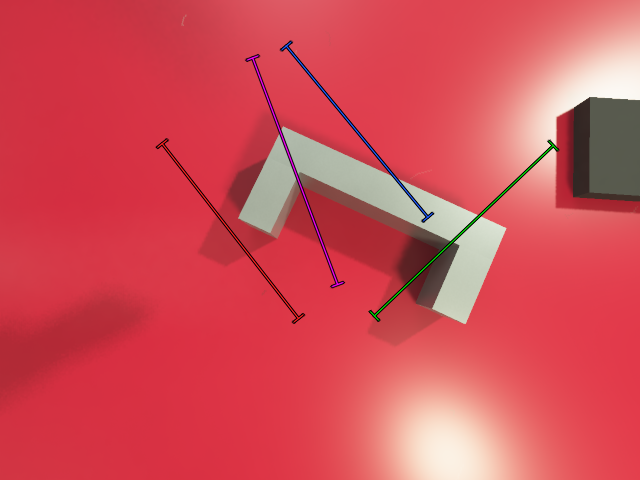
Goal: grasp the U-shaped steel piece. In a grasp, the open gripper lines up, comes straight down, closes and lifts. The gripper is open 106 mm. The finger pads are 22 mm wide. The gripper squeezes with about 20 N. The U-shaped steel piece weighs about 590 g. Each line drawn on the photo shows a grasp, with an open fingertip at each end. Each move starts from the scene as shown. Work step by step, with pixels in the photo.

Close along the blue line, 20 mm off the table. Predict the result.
Open fingertips: [286, 45] and [427, 217]
Way in: a finger hits the U-shaped steel piece at [449, 202].
Answer: A finger hits the U-shaped steel piece on the way in.

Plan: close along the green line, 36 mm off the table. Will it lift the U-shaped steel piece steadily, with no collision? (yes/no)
Open fingertips: [374, 315] and [553, 145]
Way in: clear.
Between the pads: nothing. They close 7 mm short of it.
Answer: no
